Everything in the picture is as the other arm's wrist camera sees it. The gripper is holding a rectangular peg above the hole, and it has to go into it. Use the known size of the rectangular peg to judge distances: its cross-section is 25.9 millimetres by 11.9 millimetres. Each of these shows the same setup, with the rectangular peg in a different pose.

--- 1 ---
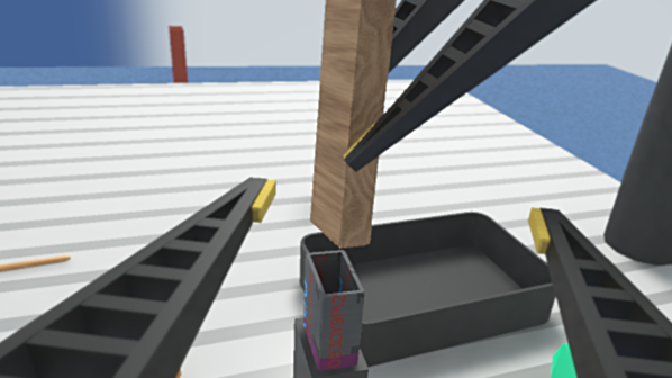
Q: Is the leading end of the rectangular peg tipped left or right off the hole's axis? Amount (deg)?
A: 1° left
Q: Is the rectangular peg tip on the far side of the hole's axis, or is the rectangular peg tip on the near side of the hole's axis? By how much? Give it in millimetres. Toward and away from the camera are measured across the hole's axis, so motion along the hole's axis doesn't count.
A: 3.6 mm to the near side
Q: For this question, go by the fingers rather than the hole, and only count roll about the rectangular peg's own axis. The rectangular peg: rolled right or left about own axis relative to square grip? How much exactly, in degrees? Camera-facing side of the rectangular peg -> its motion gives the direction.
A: 10° right
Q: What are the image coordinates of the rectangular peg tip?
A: (338, 234)

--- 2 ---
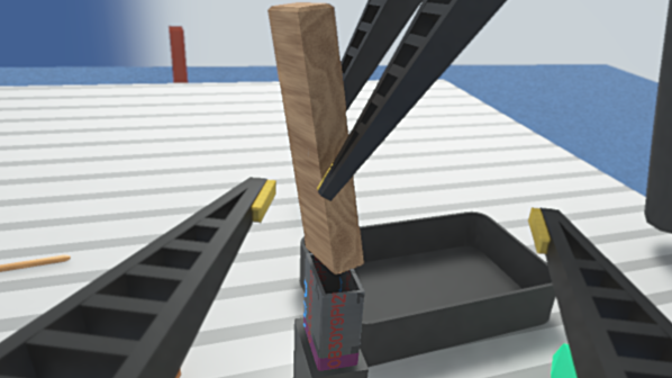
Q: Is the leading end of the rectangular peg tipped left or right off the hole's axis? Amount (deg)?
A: 10° right
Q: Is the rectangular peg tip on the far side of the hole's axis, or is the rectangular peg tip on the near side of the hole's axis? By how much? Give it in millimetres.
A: 0.2 mm to the far side
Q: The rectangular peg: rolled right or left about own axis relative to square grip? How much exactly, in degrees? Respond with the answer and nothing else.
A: 12° right
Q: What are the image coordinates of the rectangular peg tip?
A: (334, 257)

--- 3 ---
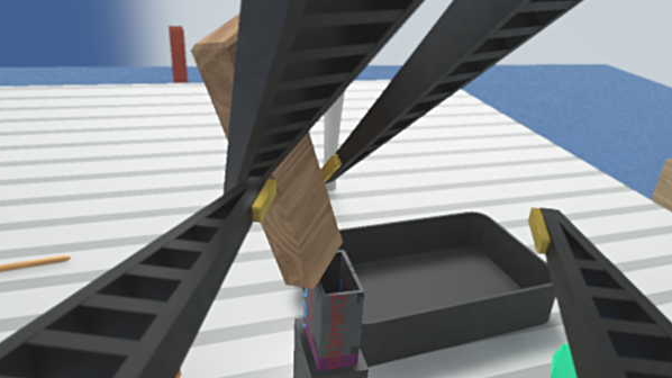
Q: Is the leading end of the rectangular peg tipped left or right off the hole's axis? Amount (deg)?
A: 17° right
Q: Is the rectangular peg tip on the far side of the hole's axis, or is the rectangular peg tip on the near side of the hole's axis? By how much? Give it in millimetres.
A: 3.7 mm to the near side
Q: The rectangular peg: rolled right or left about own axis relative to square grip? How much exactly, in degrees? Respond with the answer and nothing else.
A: 24° right
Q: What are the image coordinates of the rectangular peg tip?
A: (315, 265)

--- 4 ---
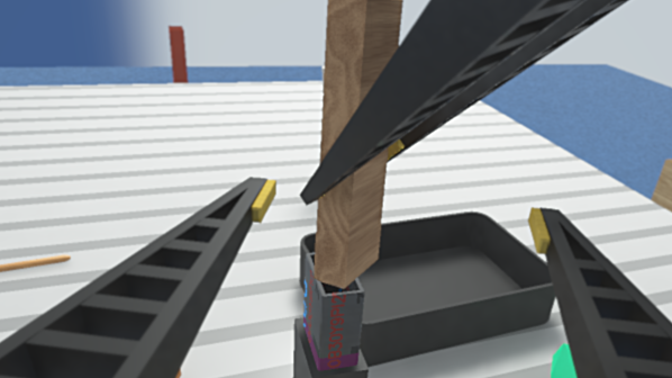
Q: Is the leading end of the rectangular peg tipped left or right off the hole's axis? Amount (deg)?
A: 0°
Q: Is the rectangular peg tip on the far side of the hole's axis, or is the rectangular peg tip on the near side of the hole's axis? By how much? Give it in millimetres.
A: 16.5 mm to the near side
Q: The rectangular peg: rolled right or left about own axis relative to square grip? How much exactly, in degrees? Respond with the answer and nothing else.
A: 12° right
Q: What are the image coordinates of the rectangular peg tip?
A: (347, 271)

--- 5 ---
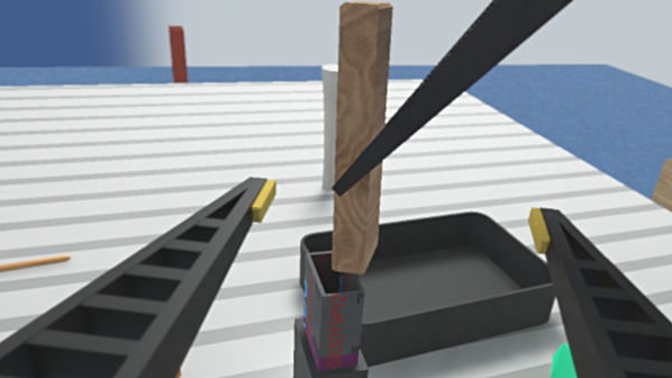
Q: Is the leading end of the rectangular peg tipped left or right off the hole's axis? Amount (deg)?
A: 2° right
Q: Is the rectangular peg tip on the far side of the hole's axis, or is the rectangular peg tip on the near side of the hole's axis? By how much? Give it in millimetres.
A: 0.8 mm to the near side
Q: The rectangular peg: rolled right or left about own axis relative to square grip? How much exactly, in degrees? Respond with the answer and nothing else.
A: 0°
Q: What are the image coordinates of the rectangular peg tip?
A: (355, 258)

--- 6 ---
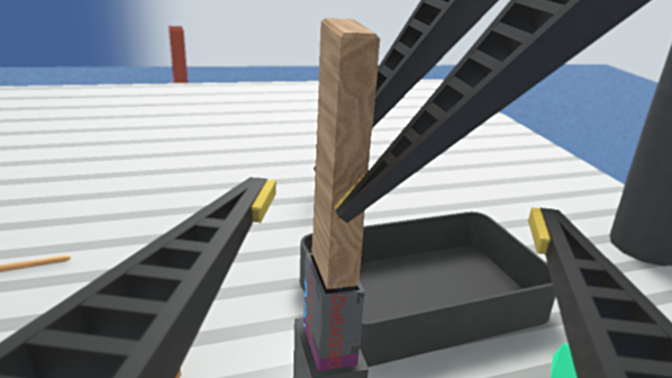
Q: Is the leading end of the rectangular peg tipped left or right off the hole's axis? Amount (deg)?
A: 0°
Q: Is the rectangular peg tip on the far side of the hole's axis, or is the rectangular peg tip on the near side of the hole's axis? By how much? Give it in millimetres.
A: 0.0 mm
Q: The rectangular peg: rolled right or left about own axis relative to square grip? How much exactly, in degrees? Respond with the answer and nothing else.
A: 0°
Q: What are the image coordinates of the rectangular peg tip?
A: (334, 270)

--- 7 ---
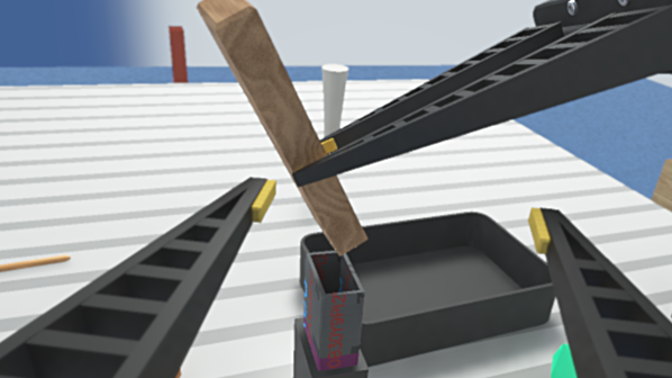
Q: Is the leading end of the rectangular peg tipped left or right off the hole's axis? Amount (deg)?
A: 23° right
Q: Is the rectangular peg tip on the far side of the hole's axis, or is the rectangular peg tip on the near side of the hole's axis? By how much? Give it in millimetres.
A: 2.5 mm to the far side
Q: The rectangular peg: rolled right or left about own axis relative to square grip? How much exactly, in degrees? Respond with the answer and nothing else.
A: 10° right
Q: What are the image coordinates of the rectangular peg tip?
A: (341, 230)

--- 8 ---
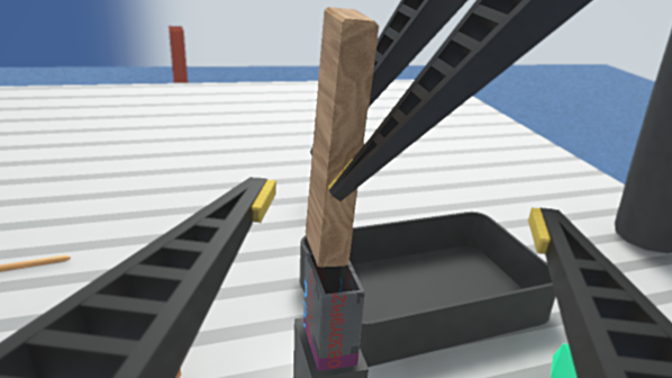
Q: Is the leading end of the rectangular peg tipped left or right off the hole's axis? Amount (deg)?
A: 3° left
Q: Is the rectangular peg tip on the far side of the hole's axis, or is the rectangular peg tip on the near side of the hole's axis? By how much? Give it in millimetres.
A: 11.4 mm to the far side
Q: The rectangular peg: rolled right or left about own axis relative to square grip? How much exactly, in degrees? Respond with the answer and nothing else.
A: 0°
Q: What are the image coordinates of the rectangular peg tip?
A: (325, 250)
